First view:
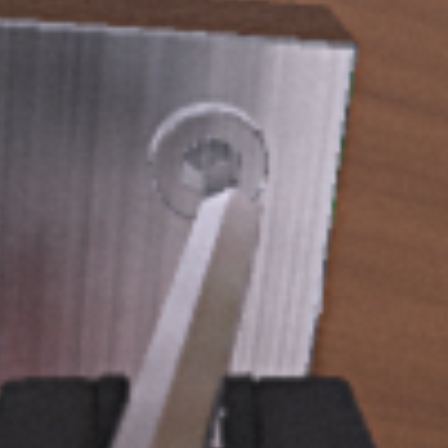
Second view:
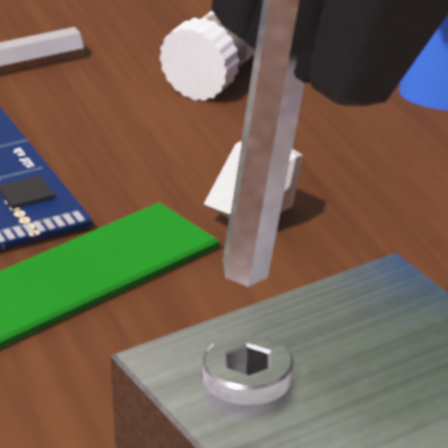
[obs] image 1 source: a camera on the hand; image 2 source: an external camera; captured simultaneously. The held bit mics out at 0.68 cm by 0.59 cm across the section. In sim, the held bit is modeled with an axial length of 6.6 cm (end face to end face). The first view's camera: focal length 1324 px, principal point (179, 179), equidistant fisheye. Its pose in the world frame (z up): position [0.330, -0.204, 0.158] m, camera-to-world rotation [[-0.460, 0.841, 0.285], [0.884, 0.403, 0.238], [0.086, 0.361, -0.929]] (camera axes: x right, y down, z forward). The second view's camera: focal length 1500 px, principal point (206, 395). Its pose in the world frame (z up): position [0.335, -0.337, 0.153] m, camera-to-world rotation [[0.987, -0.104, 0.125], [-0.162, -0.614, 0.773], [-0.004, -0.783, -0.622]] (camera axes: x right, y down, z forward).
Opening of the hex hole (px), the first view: (210, 168)
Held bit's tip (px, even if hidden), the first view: (231, 217)
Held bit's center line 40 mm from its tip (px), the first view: (174, 412)
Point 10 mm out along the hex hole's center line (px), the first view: (220, 202)
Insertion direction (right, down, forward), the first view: [-0.09, -0.36, 0.93]
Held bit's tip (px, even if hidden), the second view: (244, 271)
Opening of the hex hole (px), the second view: (248, 359)
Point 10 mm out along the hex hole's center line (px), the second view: (249, 302)
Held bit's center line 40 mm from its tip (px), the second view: (285, 34)
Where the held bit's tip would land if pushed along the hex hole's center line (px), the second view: (243, 358)
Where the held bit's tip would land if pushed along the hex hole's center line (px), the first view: (214, 164)
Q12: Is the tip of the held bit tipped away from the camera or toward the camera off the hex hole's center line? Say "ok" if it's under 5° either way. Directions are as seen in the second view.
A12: Away
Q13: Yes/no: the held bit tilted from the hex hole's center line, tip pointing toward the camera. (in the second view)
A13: No
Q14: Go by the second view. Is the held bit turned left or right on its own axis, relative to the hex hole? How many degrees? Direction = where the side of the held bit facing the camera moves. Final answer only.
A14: Right, 6°
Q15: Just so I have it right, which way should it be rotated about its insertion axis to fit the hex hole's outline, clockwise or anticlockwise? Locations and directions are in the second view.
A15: Clockwise
